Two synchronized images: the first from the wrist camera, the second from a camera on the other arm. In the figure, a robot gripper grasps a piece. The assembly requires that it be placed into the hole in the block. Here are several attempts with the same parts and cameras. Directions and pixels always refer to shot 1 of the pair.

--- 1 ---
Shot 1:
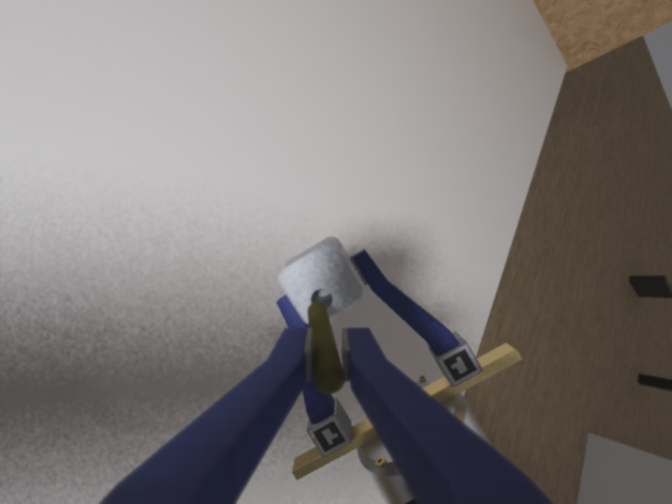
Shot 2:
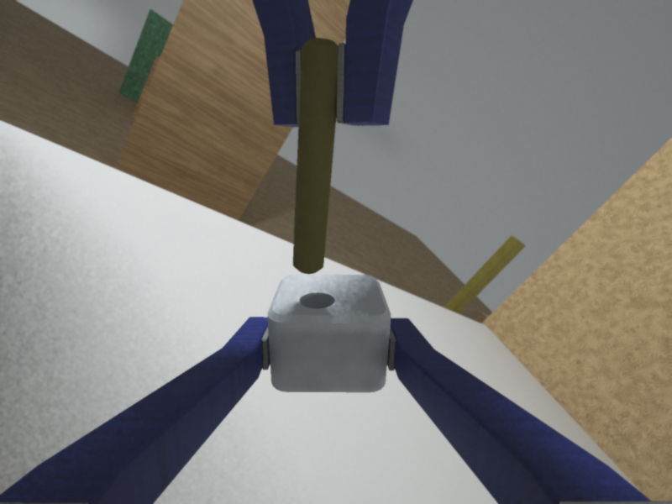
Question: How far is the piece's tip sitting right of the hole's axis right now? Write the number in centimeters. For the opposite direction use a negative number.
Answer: -0.18
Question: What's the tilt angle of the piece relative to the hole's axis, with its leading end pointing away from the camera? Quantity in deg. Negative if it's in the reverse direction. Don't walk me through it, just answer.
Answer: -1
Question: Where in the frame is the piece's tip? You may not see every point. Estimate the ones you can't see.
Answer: (316, 309)
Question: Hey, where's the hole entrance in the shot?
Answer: (321, 299)
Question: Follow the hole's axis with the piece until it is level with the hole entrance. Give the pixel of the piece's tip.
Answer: (317, 302)

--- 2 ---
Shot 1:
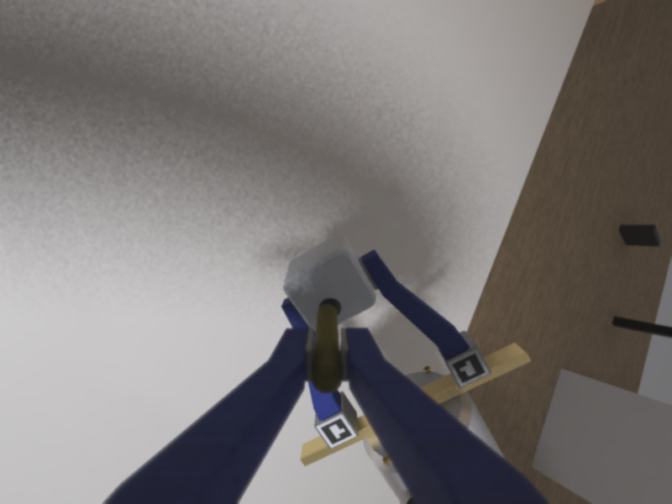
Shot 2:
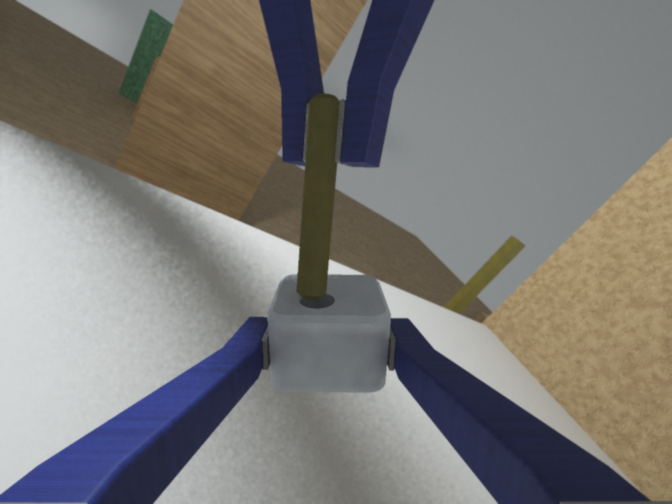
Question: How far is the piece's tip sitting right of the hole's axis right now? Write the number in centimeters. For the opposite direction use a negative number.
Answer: -0.13
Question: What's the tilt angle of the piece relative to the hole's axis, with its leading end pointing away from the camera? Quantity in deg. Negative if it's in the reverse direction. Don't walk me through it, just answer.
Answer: 10
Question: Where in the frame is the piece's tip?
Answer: (327, 312)
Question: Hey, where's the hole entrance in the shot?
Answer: (330, 308)
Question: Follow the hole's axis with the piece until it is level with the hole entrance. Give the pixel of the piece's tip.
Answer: (327, 310)

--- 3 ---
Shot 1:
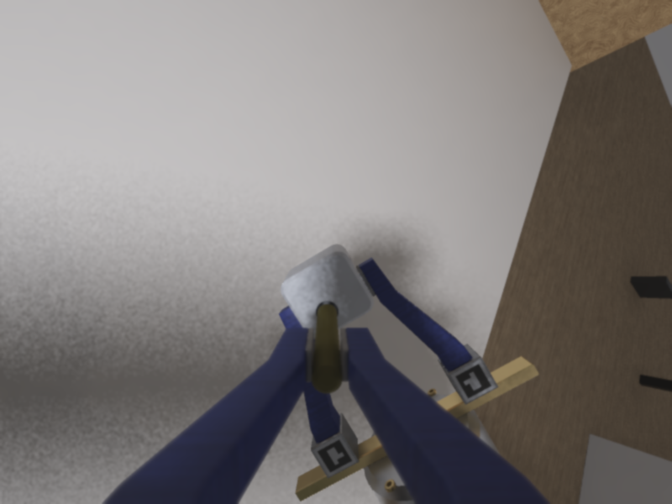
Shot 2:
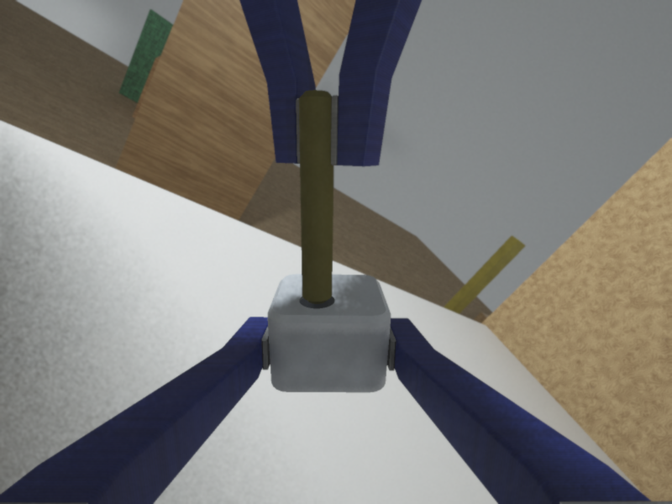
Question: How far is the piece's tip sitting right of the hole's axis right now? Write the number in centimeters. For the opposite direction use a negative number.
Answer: 0.00
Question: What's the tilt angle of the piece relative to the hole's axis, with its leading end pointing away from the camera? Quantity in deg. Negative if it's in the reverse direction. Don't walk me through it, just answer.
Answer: 0
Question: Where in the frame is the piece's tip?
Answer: (327, 312)
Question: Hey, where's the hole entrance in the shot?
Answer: (327, 311)
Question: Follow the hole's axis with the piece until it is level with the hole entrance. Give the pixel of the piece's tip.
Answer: (327, 311)
